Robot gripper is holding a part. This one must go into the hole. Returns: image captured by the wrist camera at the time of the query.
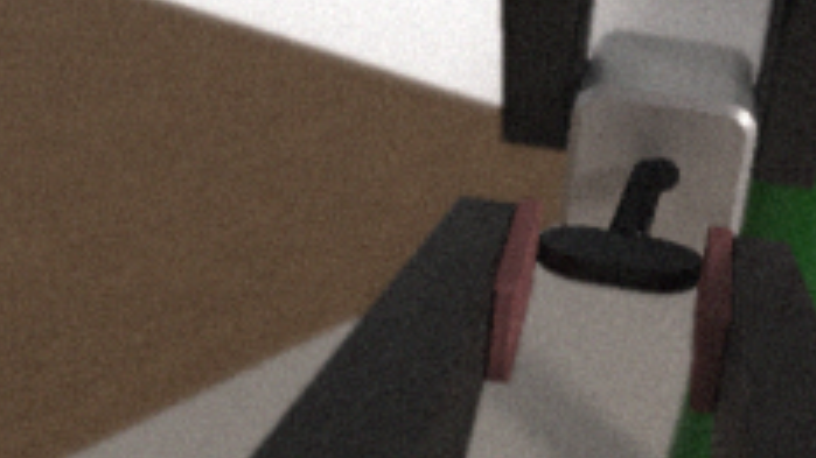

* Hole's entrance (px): (661, 175)
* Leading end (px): (648, 175)
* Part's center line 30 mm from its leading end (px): (623, 246)
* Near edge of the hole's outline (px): (664, 158)
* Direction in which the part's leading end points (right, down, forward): [0.09, -0.32, 0.94]
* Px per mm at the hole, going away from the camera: 8.1
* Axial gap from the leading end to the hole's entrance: 2 mm
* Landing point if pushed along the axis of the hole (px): (649, 168)
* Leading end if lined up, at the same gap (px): (660, 182)

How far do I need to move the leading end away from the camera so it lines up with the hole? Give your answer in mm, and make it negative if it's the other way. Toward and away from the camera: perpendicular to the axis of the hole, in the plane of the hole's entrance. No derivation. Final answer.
+1

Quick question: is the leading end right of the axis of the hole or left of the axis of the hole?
Left

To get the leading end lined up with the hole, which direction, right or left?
Right

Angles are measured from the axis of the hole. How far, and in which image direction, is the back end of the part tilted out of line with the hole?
2° to the left

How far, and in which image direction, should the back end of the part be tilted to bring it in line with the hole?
2° to the right

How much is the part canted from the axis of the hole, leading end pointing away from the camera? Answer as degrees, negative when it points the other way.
+7
